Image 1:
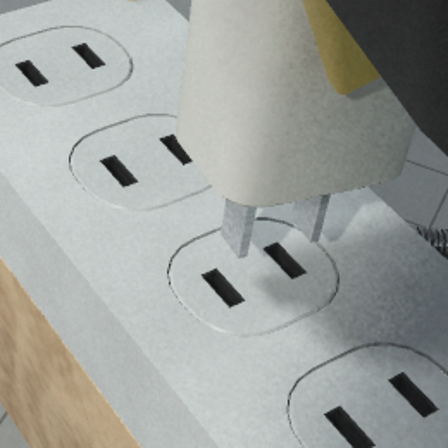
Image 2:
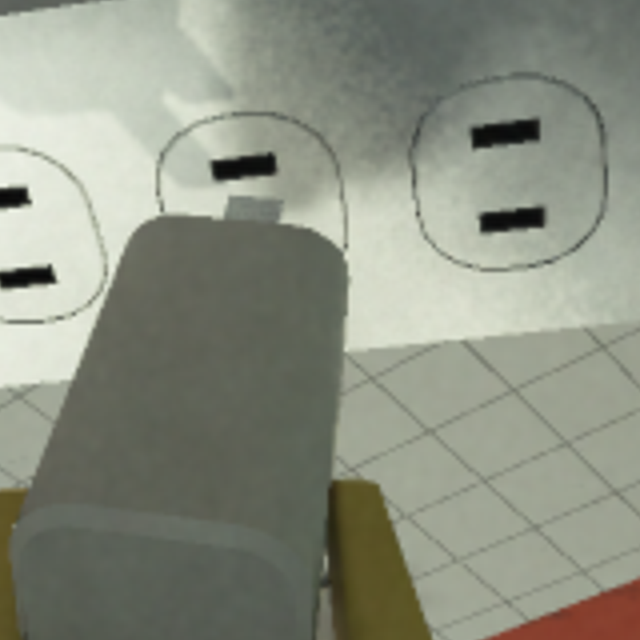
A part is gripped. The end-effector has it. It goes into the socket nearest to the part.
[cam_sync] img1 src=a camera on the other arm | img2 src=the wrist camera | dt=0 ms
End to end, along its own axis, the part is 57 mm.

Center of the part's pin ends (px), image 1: [269, 239]
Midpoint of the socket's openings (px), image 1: [254, 273]
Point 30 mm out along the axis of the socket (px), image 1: [290, 129]
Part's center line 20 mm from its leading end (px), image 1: [292, 130]
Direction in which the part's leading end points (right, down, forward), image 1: [-0.08, 0.73, 0.68]
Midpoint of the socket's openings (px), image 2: [252, 209]
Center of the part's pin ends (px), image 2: [256, 246]
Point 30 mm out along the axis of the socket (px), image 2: [244, 378]
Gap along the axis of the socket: 0.84 cm
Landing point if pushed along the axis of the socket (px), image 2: [257, 204]
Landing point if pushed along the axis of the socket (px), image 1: [259, 275]

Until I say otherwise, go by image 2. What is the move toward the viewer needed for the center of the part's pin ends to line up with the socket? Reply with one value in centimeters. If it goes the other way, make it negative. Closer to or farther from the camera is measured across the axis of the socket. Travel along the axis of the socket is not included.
-0.07

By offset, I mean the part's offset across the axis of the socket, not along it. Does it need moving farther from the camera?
Yes.

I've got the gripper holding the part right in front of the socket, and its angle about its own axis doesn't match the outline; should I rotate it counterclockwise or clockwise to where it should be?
Rotate it 11° counterclockwise.

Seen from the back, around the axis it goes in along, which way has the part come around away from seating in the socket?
Clockwise

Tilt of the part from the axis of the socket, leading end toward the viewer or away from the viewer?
Away

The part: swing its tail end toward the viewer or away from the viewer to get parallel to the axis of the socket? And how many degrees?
2° away

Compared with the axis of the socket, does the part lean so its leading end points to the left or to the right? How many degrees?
6° right

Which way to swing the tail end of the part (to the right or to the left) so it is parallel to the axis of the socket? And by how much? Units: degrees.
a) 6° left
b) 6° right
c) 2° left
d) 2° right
b
